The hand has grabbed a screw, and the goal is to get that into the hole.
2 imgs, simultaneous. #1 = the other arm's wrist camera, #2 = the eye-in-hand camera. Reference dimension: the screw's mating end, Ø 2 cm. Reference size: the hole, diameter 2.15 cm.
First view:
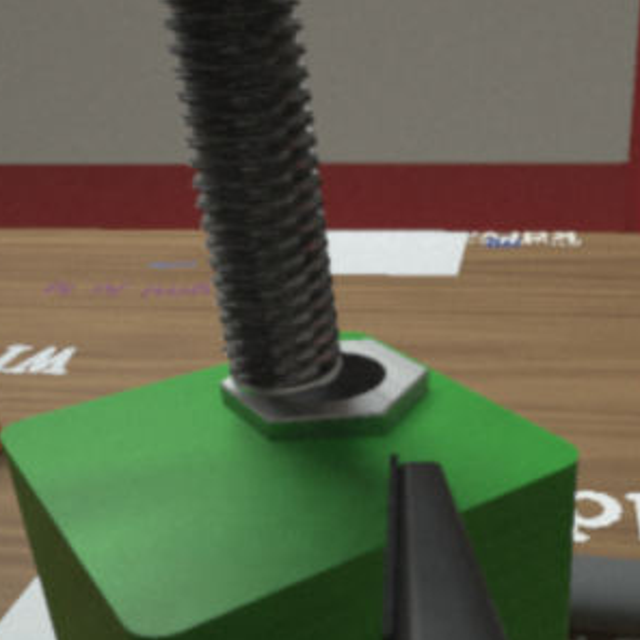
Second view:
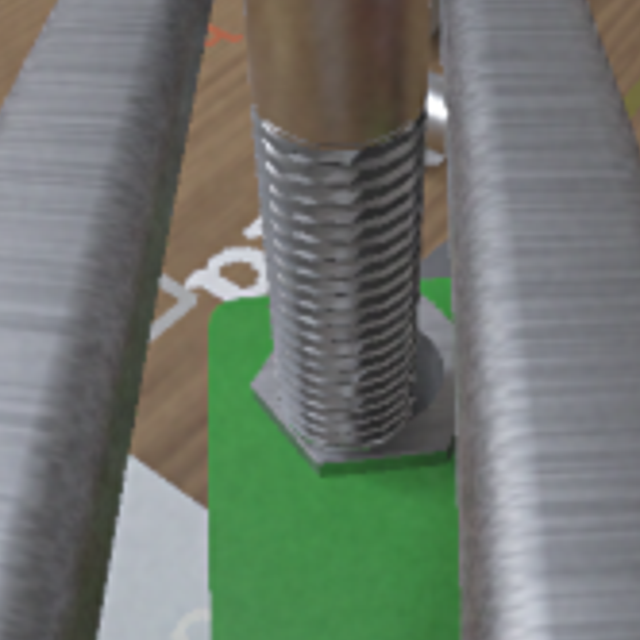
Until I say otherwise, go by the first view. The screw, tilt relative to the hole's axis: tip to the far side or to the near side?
far side
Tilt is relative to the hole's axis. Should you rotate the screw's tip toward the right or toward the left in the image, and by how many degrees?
Toward the left, 2°
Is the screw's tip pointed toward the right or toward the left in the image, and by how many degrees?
Toward the right, 2°
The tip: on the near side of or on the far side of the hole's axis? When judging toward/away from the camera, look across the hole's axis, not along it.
far side
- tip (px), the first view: (287, 371)
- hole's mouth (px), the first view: (325, 375)
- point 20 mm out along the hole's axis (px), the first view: (315, 264)
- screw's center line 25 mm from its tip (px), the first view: (265, 233)
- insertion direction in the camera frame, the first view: [0.03, 0.89, 0.46]
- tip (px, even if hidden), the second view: (347, 398)
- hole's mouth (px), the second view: (371, 371)
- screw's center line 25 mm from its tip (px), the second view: (344, 295)
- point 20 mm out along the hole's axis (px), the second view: (364, 284)
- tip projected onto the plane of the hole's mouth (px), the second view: (347, 401)
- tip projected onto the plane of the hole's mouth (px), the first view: (287, 375)
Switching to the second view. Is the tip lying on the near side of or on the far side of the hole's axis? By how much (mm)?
5.2 mm to the near side
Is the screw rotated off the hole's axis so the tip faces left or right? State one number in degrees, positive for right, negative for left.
-2
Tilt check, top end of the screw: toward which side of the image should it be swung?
Left
